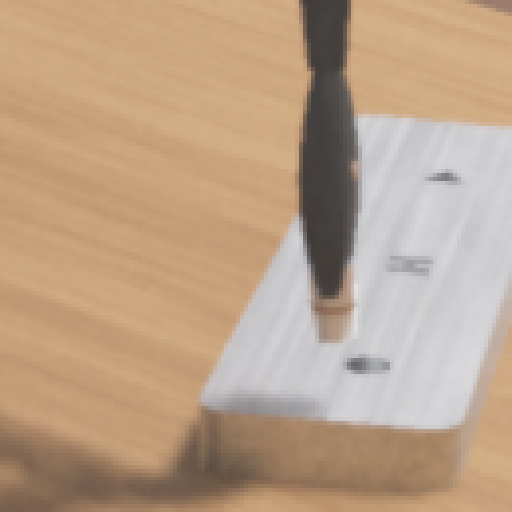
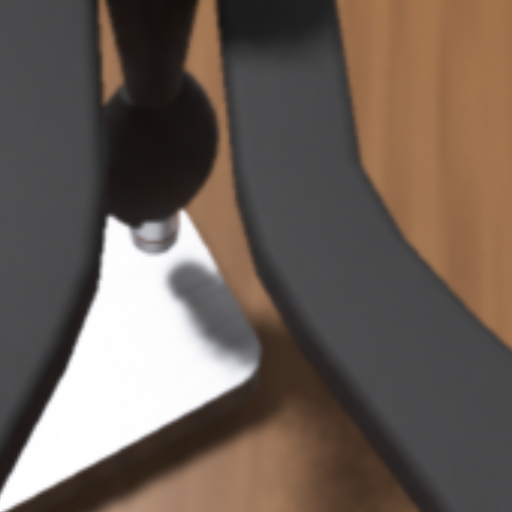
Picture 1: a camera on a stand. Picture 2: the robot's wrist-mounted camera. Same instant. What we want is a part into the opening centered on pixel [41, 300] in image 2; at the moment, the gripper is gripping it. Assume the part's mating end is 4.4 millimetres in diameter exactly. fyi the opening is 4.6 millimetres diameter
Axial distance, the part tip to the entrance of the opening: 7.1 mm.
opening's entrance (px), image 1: (367, 365)
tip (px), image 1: (333, 335)
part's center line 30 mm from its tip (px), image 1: (326, 40)
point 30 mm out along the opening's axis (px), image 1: (380, 82)
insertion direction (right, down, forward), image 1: [-0.10, 0.94, 0.33]
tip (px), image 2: (154, 232)
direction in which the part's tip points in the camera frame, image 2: [0.00, 0.47, 0.88]
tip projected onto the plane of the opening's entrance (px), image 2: (157, 264)
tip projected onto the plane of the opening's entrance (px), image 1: (331, 402)
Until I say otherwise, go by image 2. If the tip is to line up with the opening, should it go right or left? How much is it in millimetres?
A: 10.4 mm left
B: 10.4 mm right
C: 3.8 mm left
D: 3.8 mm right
A
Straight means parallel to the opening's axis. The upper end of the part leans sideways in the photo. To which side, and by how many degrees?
Right, 2°
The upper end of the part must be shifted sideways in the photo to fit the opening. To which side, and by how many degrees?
Left, 2°
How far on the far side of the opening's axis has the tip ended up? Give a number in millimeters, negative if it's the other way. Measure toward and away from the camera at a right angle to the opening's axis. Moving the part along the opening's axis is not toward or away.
0.9
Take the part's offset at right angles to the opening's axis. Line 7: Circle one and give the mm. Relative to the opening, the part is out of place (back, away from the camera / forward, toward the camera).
Back, away from the camera, 0.9 mm
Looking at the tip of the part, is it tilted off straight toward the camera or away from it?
Away
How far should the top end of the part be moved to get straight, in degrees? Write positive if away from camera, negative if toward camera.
+3°
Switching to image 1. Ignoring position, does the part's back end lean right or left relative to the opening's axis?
left
